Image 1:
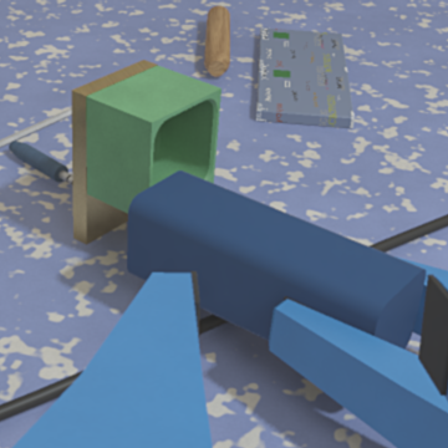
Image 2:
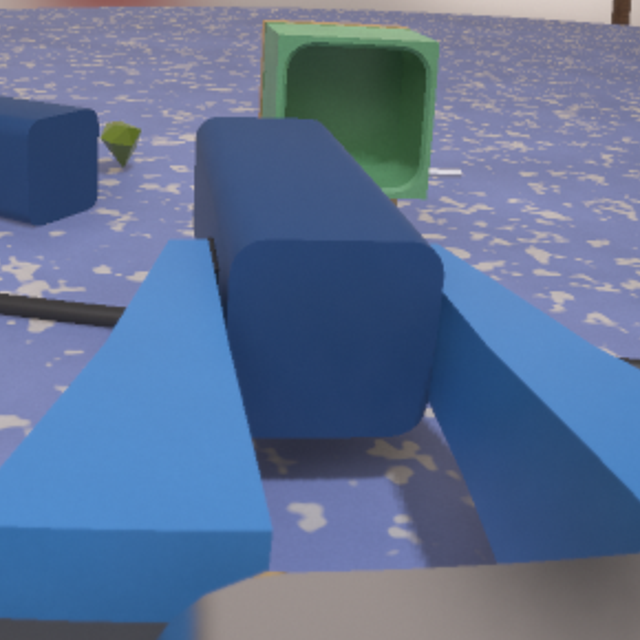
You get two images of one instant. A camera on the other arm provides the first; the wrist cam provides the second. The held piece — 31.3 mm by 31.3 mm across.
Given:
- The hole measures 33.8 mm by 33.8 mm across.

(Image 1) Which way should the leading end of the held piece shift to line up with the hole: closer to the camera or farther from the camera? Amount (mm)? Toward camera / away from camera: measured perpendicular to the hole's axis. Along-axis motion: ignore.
Farther, 10 mm
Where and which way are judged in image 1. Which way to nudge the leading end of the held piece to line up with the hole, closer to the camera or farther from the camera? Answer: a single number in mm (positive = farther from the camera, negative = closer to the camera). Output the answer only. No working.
10
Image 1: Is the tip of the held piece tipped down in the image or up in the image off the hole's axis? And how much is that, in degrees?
Down, 1°
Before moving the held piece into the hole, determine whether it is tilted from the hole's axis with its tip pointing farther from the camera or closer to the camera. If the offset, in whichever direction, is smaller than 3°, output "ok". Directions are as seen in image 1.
ok
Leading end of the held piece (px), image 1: [156, 222]
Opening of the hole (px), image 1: [185, 155]
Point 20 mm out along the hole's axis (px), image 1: [230, 174]
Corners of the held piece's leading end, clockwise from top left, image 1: [128, 199], [186, 165], [181, 242], [126, 278]
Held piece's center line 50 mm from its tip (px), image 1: [278, 276]
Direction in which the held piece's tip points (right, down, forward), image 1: [-0.78, -0.39, 0.49]
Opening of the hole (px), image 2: [355, 118]
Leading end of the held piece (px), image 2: [261, 183]
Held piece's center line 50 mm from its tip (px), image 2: [292, 252]
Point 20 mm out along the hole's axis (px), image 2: [373, 136]
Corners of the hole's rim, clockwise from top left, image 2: [288, 45], [429, 51], [418, 189], [281, 185]
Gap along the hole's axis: 6 mm
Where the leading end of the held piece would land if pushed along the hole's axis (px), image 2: [258, 176]
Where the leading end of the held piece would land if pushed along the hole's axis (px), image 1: [142, 215]
